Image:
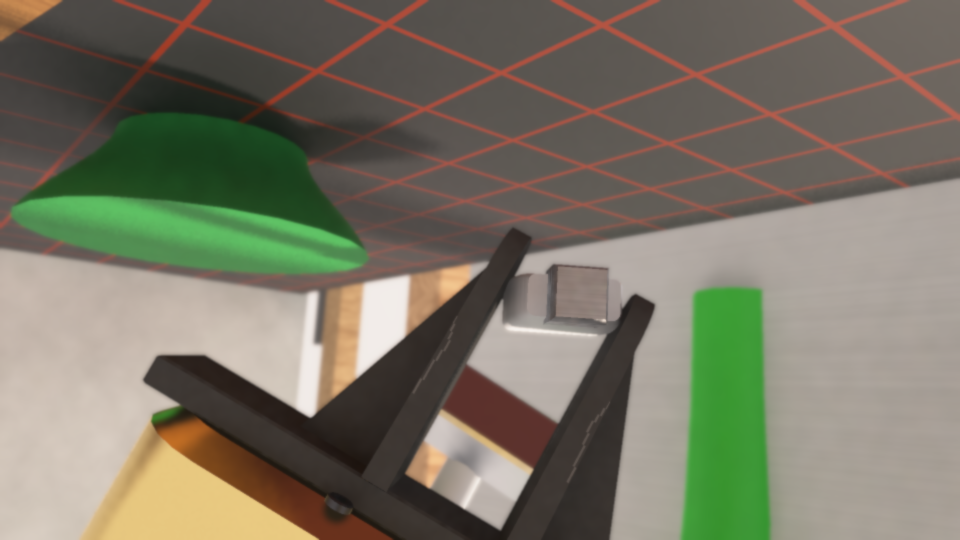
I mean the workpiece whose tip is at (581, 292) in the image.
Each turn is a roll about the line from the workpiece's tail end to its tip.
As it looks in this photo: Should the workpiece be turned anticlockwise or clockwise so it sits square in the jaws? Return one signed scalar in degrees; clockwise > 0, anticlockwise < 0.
+26

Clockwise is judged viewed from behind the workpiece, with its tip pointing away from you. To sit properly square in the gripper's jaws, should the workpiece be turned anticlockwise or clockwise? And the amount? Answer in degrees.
Anticlockwise, 26°
